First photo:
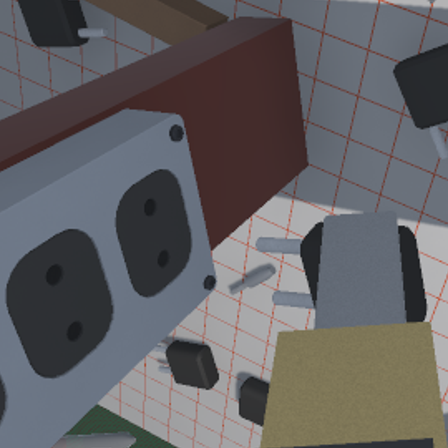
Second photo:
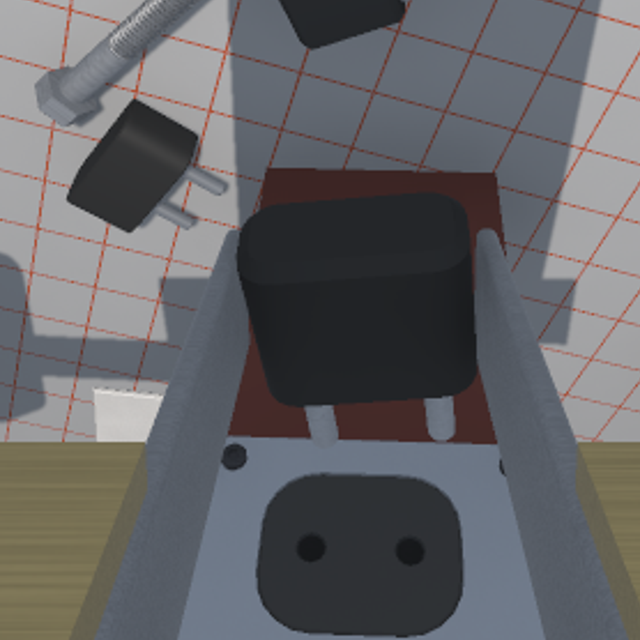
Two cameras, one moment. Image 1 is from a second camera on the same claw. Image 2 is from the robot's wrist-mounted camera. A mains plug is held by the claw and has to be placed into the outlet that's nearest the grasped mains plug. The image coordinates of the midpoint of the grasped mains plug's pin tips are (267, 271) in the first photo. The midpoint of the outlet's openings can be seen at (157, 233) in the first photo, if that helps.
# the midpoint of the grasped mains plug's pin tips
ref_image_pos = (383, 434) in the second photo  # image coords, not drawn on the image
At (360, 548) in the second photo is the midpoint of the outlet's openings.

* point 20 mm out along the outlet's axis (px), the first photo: (209, 243)
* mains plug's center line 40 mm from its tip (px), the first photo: (392, 282)
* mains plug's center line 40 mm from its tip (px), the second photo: (356, 261)
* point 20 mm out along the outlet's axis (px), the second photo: (360, 490)
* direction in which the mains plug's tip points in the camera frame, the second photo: [0.11, 0.82, 0.57]
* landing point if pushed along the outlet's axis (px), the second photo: (379, 567)
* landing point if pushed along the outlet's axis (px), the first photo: (153, 249)
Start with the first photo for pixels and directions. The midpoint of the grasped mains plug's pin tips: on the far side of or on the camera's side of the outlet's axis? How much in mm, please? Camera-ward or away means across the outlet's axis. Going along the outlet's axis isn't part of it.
camera's side, 0.4 mm
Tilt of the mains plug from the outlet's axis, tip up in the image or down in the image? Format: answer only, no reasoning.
down
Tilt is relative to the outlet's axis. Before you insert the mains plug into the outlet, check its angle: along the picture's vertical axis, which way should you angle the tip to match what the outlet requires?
Up
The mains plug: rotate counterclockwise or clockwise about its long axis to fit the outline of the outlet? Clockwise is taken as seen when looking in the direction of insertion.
clockwise
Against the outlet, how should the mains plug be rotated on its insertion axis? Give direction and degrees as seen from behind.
Clockwise 2°
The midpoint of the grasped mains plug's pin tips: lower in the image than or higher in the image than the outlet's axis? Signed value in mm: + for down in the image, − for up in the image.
5.0
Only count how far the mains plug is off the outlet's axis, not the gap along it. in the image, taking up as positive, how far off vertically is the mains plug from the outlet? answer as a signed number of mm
-5.0 mm
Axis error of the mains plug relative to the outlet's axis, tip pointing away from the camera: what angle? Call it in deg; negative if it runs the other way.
4
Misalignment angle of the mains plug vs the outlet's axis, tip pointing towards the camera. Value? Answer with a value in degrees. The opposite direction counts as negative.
-4
